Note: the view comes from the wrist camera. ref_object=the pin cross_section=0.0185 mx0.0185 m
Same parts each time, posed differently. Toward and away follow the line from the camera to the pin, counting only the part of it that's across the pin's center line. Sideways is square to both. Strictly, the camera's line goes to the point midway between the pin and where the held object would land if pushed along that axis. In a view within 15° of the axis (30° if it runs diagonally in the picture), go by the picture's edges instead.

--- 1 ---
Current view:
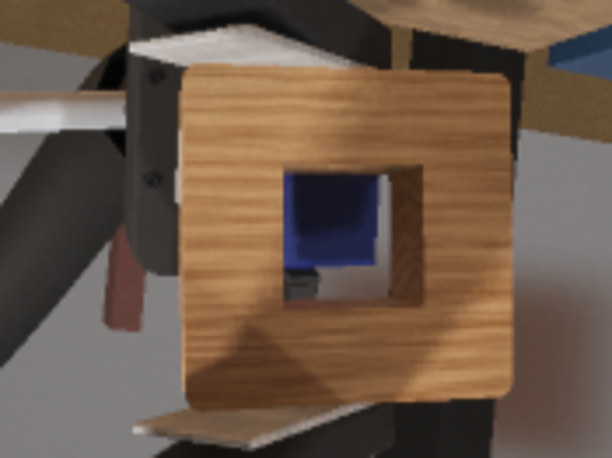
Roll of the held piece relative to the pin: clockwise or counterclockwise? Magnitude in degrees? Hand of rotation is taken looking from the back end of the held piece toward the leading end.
Counterclockwise, 1°

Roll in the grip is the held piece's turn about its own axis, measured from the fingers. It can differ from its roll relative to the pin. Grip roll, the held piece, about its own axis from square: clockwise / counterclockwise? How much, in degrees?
0°

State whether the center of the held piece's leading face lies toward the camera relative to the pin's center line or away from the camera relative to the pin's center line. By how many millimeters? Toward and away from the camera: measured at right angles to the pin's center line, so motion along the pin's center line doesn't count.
Toward, 5.9 mm

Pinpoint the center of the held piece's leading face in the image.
[328, 236]

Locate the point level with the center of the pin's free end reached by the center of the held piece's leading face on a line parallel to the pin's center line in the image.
[302, 223]

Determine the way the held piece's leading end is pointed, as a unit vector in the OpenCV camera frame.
[-0.22, 0.00, 0.98]

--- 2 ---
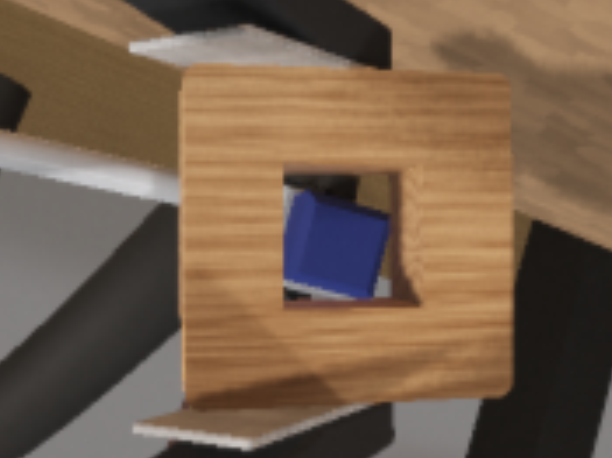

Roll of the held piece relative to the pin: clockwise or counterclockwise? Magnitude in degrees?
Counterclockwise, 15°

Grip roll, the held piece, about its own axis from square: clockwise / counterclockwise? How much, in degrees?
0°

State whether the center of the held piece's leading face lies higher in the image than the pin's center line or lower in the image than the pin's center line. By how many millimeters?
Higher, 2.0 mm

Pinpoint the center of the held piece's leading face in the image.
[328, 236]

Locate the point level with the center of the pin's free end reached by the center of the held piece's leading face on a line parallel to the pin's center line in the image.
[304, 236]

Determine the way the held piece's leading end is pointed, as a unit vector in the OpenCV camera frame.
[-0.22, 0.00, 0.98]

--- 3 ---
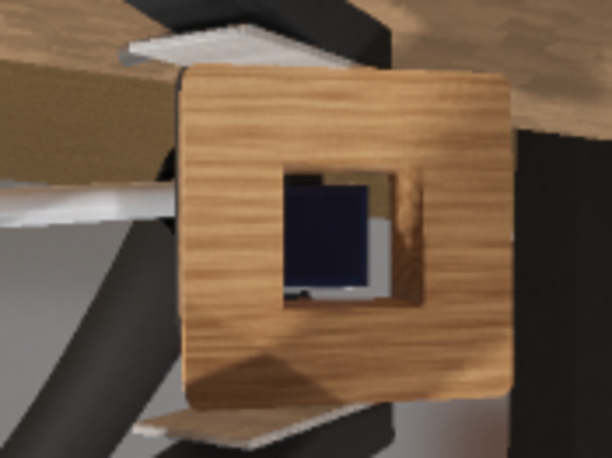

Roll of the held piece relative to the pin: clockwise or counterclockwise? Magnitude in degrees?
0°

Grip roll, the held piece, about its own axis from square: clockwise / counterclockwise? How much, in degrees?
0°

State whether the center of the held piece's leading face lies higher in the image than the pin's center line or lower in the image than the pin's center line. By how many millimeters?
0.0 mm

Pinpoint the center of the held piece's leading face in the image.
[328, 236]

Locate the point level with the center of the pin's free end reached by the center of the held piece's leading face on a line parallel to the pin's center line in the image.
[320, 236]

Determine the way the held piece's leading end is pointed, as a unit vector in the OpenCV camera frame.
[-0.22, 0.00, 0.98]

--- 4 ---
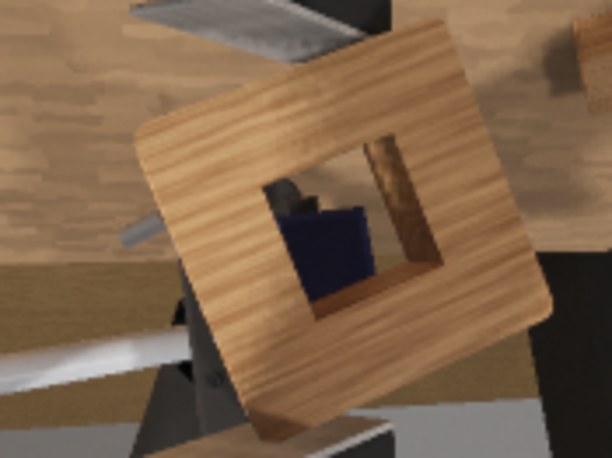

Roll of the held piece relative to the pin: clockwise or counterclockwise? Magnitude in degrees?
Counterclockwise, 16°

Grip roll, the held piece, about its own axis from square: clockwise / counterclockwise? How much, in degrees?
Counterclockwise, 22°

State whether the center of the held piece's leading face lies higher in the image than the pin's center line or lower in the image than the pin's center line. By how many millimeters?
Higher, 2.0 mm

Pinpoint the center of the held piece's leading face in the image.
[328, 227]

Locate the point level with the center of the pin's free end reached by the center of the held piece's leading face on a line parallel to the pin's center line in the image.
[317, 245]

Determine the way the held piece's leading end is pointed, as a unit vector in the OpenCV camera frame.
[-0.22, 0.00, 0.98]

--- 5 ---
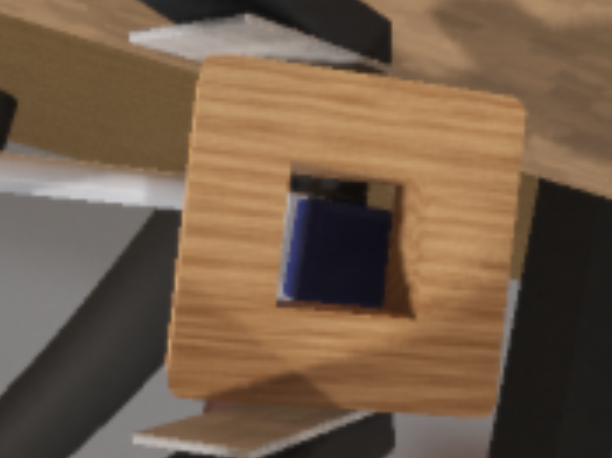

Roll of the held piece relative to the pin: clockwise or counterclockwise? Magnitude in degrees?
Counterclockwise, 3°

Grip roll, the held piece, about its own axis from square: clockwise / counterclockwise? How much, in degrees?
Clockwise, 7°

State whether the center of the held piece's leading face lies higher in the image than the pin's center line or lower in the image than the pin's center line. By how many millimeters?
Higher, 3.1 mm

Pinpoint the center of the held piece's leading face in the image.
[328, 240]

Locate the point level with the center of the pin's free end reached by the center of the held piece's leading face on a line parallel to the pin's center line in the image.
[324, 240]

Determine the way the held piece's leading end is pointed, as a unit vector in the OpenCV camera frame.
[-0.22, 0.00, 0.98]

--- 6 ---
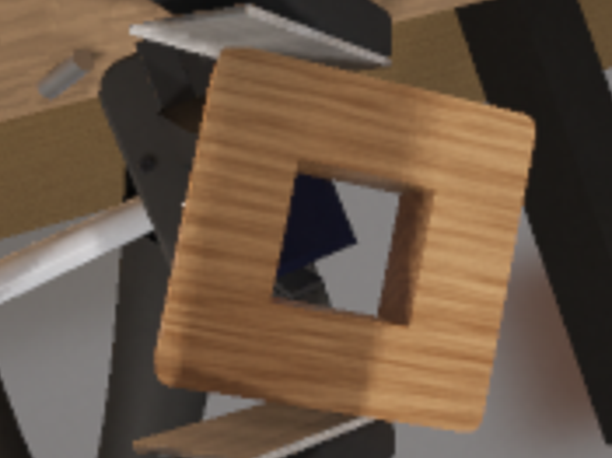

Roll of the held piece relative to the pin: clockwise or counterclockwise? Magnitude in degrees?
Clockwise, 34°

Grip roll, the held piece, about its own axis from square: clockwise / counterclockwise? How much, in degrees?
Clockwise, 12°

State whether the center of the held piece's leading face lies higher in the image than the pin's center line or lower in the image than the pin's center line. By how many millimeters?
Lower, 5.0 mm

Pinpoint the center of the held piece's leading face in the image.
[328, 243]

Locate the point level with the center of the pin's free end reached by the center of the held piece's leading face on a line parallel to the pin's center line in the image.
[326, 243]

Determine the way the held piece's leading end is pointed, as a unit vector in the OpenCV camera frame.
[-0.22, 0.00, 0.98]
